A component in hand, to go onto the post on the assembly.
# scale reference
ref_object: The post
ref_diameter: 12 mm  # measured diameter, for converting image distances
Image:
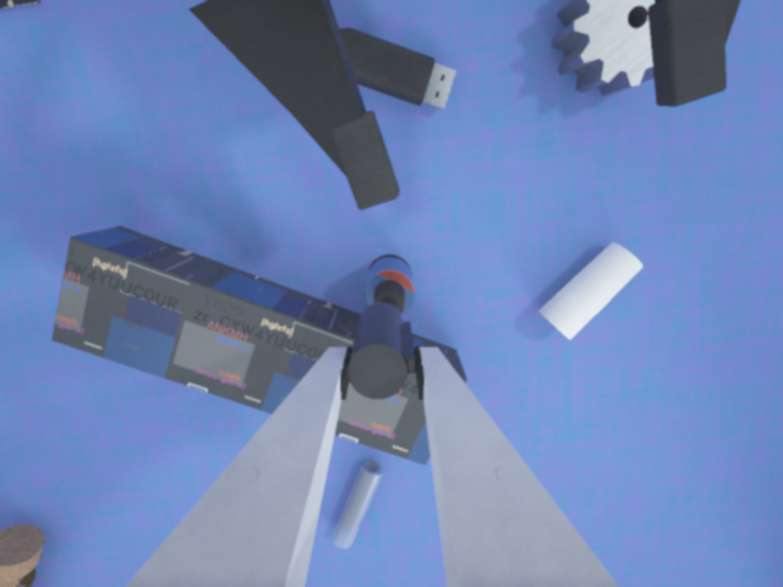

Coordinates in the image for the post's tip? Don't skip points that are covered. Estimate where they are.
[389, 313]

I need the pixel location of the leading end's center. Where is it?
[381, 323]

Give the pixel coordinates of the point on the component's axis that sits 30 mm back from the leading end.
[378, 362]

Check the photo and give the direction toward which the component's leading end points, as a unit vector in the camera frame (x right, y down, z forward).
[0.00, -0.26, 0.97]

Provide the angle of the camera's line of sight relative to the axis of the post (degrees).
19°

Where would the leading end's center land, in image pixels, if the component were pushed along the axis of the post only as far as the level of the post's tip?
[381, 315]

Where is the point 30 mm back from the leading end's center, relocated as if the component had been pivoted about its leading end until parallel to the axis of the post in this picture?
[378, 365]

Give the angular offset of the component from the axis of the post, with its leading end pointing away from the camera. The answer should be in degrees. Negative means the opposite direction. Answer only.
1

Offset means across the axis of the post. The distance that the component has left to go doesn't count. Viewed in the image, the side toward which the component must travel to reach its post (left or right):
Right

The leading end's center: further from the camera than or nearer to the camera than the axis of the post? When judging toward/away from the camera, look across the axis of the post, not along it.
Further
